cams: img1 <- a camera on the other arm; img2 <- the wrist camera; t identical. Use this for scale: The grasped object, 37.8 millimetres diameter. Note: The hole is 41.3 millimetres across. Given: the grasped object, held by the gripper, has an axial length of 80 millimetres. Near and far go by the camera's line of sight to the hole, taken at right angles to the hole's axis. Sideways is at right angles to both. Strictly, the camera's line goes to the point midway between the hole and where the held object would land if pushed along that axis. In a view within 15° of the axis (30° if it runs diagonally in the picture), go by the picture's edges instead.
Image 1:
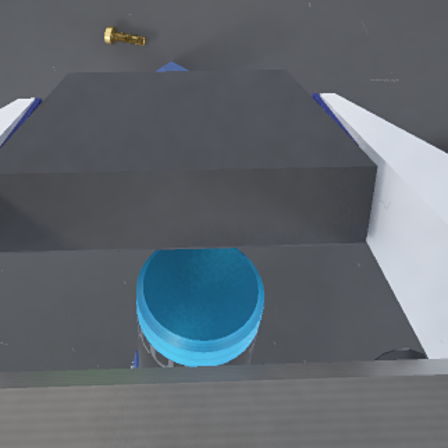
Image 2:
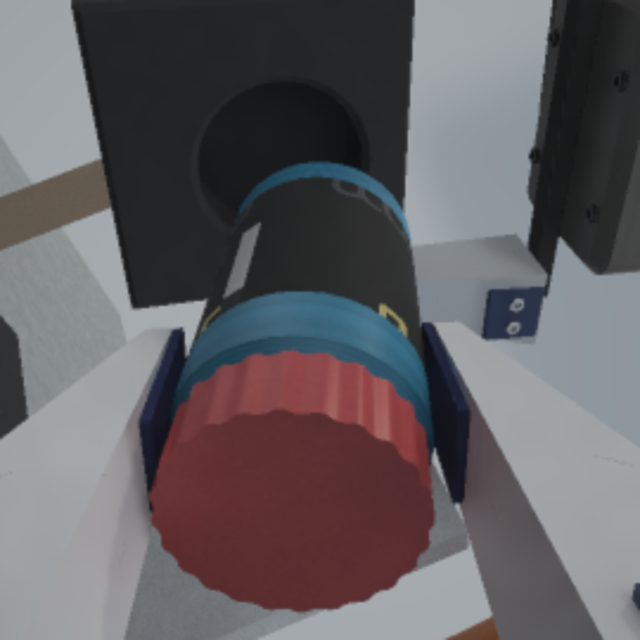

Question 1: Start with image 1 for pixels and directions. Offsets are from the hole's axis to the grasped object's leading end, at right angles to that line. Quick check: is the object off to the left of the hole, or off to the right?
It's off to the right.

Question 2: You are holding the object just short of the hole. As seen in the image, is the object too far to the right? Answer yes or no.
Yes

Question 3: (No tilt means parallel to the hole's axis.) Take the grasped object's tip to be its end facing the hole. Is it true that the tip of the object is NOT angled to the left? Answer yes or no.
yes

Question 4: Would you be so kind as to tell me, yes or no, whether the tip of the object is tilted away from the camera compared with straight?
No

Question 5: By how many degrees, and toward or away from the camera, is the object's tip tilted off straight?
15 degrees, toward the camera.

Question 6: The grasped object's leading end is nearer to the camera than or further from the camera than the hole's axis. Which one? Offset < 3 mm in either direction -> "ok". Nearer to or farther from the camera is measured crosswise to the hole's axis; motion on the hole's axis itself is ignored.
ok

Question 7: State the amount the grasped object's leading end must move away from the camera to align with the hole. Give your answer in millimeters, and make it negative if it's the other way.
+1.9
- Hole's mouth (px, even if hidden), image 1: (187, 177)
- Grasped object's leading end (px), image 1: (200, 283)
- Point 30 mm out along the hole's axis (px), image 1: (188, 268)
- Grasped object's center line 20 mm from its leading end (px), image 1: (197, 320)
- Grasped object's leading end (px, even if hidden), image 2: (321, 244)
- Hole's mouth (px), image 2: (282, 169)
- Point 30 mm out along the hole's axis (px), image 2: (308, 222)
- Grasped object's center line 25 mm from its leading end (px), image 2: (315, 303)
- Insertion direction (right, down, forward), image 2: [-0.23, -0.58, 0.78]
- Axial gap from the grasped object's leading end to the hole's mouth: 33.8 mm
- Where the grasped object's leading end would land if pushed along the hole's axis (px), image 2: (291, 182)
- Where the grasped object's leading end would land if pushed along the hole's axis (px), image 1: (200, 180)

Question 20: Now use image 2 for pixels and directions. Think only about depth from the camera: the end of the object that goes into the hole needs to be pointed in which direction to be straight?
Toward the camera

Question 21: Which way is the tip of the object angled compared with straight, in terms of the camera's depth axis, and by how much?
Away from the camera, 8°

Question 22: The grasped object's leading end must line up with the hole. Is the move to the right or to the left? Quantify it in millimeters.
0.6 mm left
